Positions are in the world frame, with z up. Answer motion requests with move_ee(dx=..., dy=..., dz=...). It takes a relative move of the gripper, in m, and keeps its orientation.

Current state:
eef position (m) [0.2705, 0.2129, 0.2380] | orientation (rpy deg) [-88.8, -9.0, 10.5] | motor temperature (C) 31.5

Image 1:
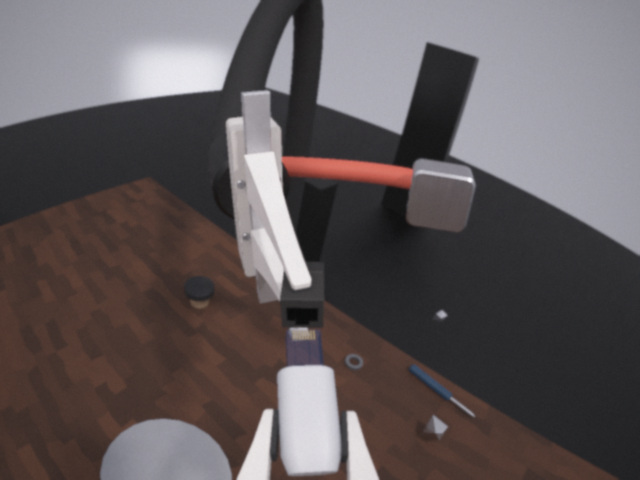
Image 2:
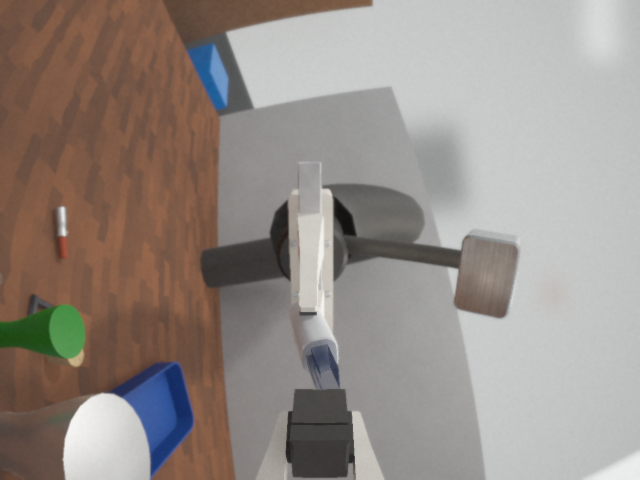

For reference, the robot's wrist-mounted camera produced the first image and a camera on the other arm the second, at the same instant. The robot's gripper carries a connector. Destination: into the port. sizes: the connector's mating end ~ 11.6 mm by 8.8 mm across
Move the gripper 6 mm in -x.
move_ee(dx=-0.0060, dy=0.0000, dz=0.0000)

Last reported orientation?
[-88.8, -9.0, 10.5]
